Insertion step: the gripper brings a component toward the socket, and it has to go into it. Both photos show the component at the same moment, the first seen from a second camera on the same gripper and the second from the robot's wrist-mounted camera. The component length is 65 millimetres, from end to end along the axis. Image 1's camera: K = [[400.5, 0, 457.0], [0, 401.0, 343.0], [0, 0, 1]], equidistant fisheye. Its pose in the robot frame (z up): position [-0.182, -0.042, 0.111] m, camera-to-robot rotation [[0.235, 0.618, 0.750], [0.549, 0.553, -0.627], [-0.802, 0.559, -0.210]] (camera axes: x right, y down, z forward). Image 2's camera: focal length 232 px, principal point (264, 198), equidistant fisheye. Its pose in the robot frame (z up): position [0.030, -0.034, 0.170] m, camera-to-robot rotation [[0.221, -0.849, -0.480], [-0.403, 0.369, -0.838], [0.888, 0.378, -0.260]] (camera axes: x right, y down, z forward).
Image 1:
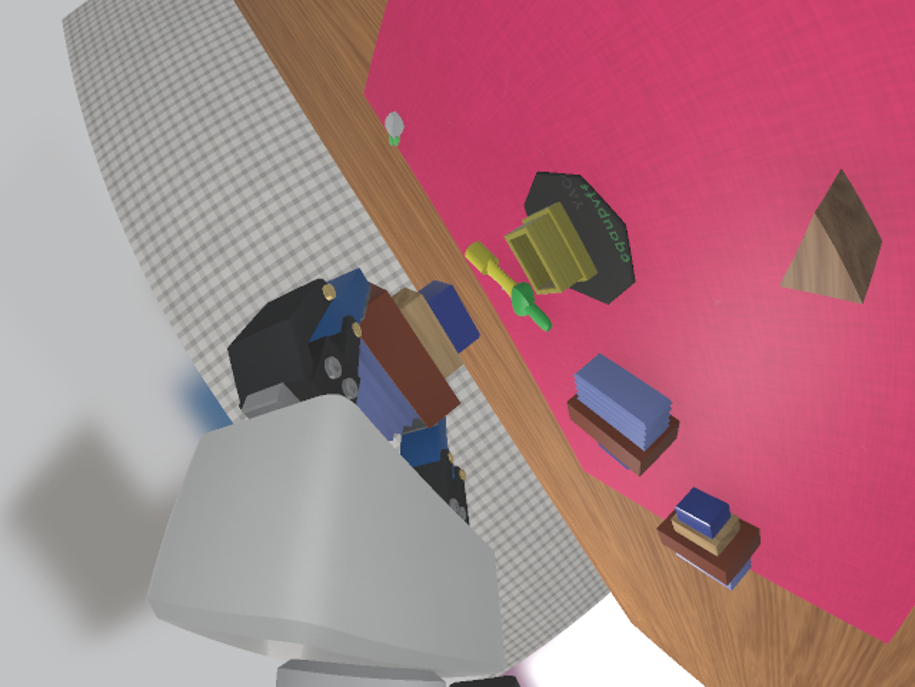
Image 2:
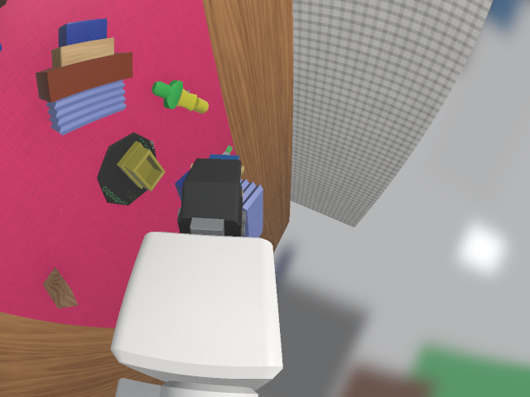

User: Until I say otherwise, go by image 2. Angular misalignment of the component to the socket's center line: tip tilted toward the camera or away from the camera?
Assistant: Away
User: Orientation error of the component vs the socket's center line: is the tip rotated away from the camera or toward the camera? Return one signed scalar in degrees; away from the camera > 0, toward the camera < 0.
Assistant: 3
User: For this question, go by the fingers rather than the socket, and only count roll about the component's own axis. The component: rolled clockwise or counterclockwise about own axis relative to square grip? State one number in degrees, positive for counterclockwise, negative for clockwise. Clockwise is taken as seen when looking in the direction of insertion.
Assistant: 11
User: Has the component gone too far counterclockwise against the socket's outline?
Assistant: No
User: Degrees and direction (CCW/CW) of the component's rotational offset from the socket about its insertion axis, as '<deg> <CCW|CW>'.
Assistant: 14 CW
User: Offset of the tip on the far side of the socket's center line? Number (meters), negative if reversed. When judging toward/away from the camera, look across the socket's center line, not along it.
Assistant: 0.002
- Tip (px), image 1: (458, 307)
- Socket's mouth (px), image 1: (531, 263)
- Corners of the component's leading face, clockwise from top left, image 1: (436, 280), (452, 284), (480, 334), (463, 326)
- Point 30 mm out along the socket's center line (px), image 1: (480, 296)
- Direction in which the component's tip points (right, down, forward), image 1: [0.77, -0.60, 0.22]
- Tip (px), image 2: (185, 188)
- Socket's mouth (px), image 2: (150, 171)
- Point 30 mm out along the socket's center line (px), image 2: (174, 183)
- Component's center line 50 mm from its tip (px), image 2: (237, 214)
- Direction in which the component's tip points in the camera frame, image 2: [-0.88, -0.37, 0.31]
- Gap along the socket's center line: 0.041 m
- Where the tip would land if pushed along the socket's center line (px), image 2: (152, 172)
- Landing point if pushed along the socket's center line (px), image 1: (528, 260)
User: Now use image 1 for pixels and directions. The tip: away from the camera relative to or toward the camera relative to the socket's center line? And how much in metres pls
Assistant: Away, 0.001 m
